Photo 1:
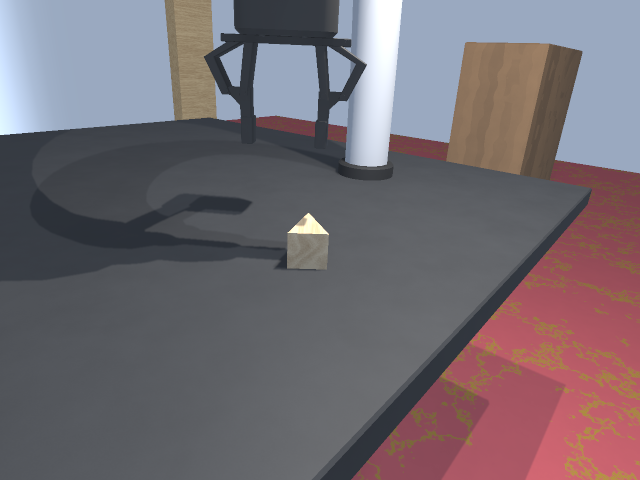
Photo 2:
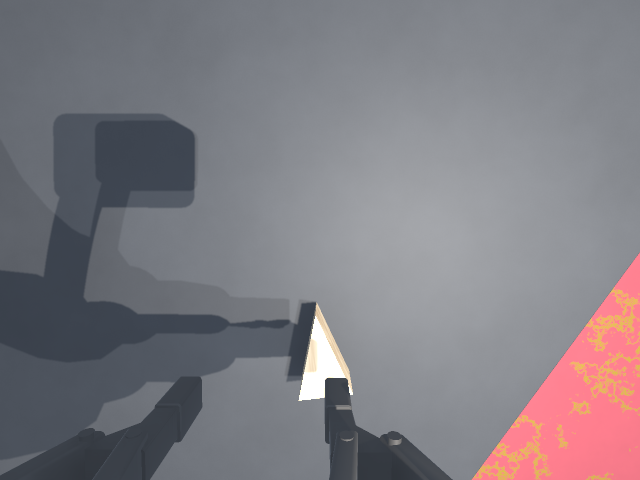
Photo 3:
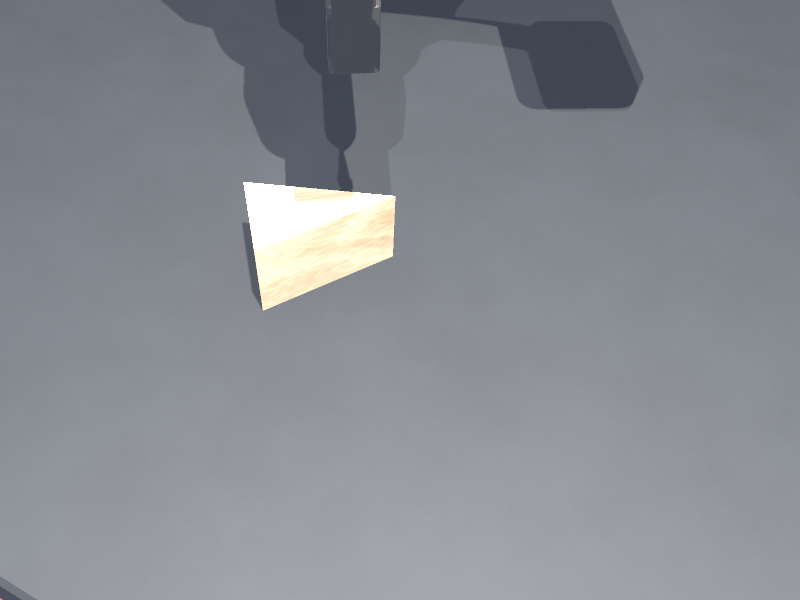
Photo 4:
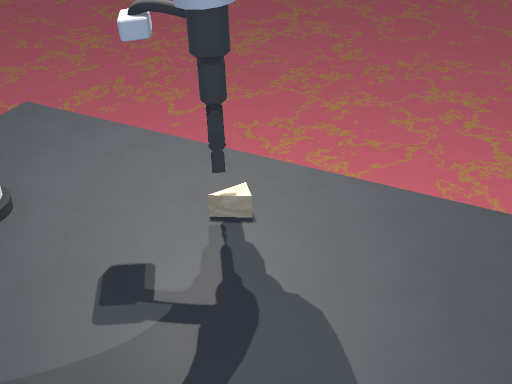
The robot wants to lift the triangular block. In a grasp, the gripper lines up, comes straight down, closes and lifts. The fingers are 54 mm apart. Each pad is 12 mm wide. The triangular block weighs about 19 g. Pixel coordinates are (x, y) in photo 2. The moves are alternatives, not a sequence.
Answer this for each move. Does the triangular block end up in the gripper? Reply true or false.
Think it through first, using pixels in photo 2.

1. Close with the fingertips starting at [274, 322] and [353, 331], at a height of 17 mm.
Way in: clear.
The fingers overlap it by 16 mm from their tips.
Width at the pads: 12 mm
Once gripped, the pads press on it about 20° from head-on.
Weight: about 19 g
Center of mass: [322, 359], 22 mm horizontally from the middle of where it's gripped
The pads can hold that.
Answer: true

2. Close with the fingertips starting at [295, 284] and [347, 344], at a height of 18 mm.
Way in: clear.
The fingers overlap it by 16 mm from their tips.
They meet a corner or a slope.
That's too steep for friction to hold.
Answer: false

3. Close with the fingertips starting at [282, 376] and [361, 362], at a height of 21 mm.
Way in: clear.
The fingers overlap it by 13 mm from their tips.
Width at the pads: 30 mm
Once gripped, the pads press on it about 20° from head-on.
Weight: about 19 g
Center of mass: [322, 359], 5 mm horizontally from the middle of where it's gripped
The pads can hold that.
Answer: true

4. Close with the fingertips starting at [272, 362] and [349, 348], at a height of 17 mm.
Way in: clear.
The fingers overlap it by 16 mm from their tips.
Width at the pads: 24 mm
Once gripped, the pads press on it about 20° from head-on.
Weight: about 19 g
Center of mass: [322, 359], 4 mm horizontally from the middle of where it's gripped
The pads can hold that.
Answer: true

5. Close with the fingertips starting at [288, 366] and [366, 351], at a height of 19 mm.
Way in: clear.
The fingers overlap it by 15 mm from their tips.
Width at the pads: 26 mm
Once gripped, the pads press on it about 20° from head-on.
Weight: about 19 g
Center of mass: [322, 359], 1 mm horizontally from the middle of where it's gripped
The pads can hold that.
Answer: true

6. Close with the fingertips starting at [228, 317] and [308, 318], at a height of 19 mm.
Way in: a finger hits the triangular block at [321, 336].
Answer: false

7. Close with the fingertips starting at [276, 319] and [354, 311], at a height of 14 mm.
Way in: clear.
The fingers overlap it by 20 mm from their tips.
Width at the pads: 7 mm
Once gripped, the pads press on it about 20° from head-on.
Weight: about 19 g
Center of mass: [322, 359], 30 mm horizontally from the middle of where it's gripped
The pads can hold that.
Answer: true

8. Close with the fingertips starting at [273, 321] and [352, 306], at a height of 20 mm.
Way in: clear.
The fingers overlap it by 14 mm from their tips.
Width at the pads: 4 mm
Once gripped, the pads press on it about 20° from head-on.
Weight: about 19 g
Center of mass: [322, 359], 32 mm horizontally from the middle of where it's gripped
The pads can hold that.
Answer: true
